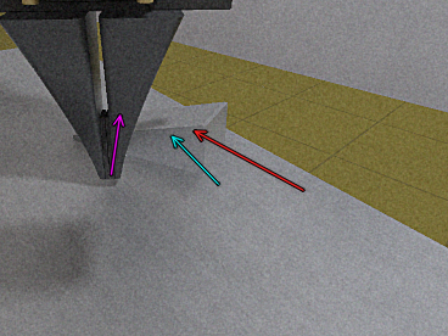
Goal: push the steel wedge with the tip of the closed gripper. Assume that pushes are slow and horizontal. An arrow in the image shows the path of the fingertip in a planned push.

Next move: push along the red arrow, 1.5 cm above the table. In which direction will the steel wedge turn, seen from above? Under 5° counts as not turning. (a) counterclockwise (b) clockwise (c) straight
c
